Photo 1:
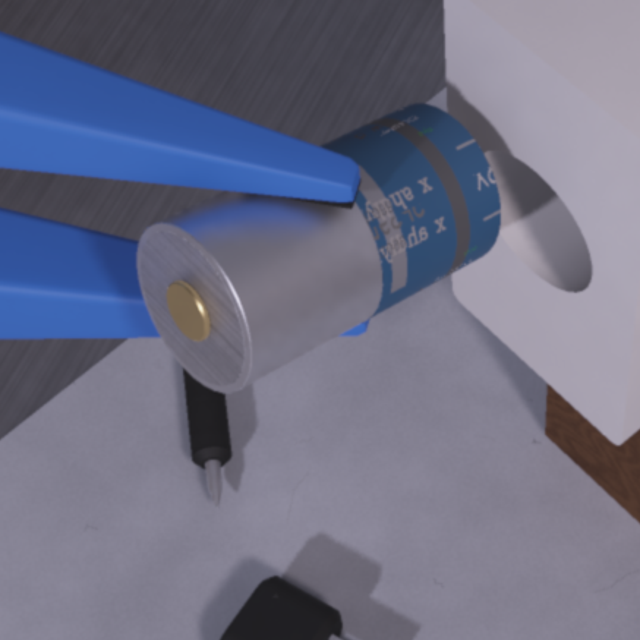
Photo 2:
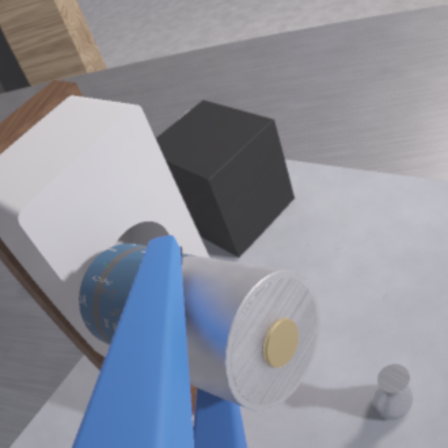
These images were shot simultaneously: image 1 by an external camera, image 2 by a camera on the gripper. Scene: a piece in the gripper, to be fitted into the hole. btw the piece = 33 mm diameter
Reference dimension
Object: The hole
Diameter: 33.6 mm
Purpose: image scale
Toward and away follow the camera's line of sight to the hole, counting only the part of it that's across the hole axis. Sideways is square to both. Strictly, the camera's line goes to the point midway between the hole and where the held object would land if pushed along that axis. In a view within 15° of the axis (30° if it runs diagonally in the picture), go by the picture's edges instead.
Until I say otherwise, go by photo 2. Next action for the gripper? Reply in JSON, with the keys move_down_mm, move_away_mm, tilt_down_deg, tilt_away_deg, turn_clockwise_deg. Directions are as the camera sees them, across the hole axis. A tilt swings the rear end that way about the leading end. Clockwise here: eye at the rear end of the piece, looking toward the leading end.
{"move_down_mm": -10.6, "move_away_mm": 13.0, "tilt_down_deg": 5, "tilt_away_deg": 14, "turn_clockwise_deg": 0}
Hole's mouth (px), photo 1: (532,222)
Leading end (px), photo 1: (443,181)
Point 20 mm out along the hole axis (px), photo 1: (457,279)
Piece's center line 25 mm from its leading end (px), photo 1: (346,231)
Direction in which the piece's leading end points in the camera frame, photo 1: [0.71, -0.38, 0.59]
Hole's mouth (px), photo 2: (140,267)
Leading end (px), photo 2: (124,294)
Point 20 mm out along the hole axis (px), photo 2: (183,286)
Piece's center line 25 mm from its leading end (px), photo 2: (175,312)
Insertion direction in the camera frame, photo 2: [-0.77, -0.12, 0.63]
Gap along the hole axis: 10 mm
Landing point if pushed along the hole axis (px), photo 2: (103,283)
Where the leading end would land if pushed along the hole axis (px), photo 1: (482,153)
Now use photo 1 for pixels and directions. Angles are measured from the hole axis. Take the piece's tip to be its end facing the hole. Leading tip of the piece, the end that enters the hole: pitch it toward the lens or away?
Toward the lens
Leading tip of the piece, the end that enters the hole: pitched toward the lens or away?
Away
